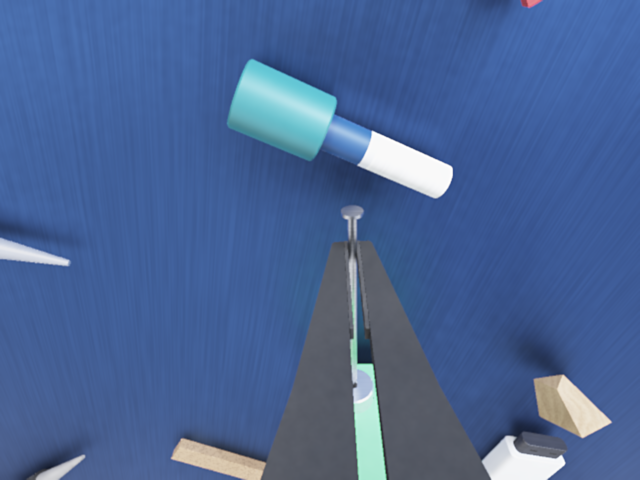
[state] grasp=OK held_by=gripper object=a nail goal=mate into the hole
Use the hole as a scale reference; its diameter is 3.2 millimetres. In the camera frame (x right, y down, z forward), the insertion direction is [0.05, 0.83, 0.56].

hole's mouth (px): x=353, y=384
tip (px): x=353, y=384
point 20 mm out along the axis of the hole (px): x=353, y=350
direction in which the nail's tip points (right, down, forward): [0.05, 0.83, 0.56]
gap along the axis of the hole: 0.2 mm
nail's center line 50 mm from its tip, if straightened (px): x=352, y=288
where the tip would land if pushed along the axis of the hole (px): x=353, y=384

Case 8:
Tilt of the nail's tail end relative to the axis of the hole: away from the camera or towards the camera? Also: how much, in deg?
0°

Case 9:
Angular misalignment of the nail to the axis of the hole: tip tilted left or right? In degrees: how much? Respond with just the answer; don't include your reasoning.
0°
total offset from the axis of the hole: 0.1 mm
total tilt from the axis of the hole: 0°
